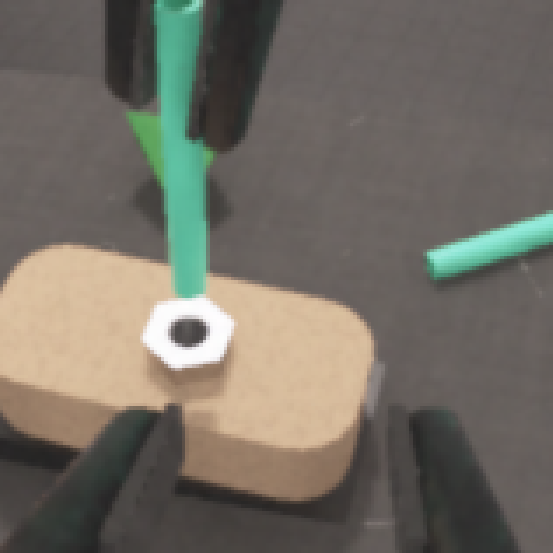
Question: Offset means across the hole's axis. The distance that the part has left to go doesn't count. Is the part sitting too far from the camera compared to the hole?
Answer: No

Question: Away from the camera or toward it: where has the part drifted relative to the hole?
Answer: Toward it
